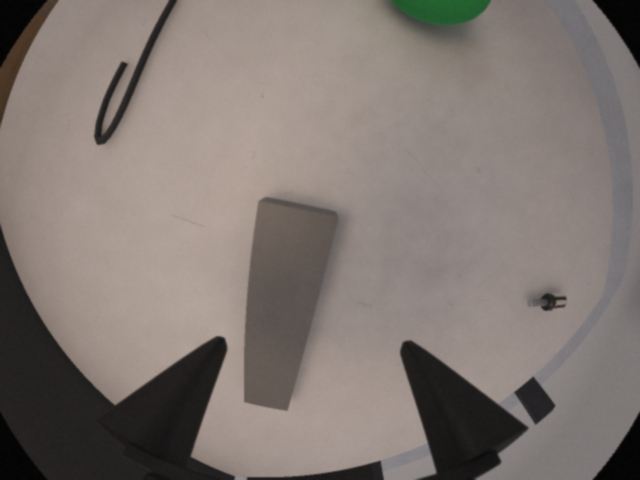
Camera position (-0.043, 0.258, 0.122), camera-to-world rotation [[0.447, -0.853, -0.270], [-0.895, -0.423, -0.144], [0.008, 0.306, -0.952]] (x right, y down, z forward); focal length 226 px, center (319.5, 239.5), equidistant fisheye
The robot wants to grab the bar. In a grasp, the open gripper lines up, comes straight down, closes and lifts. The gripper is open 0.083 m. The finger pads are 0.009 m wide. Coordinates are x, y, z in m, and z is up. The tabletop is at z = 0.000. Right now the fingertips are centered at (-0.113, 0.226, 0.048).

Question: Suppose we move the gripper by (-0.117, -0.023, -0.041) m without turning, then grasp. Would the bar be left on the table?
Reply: No

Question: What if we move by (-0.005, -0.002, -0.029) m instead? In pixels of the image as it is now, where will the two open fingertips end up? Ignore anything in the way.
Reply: (244, 316) and (384, 319)

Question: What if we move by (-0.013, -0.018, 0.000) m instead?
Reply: (253, 371) and (410, 370)
